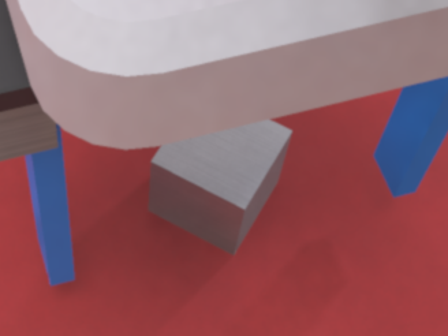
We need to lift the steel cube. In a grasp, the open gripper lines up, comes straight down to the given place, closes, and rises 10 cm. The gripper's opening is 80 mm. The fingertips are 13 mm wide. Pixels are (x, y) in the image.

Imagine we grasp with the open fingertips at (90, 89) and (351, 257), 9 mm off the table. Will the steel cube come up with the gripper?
Yes.
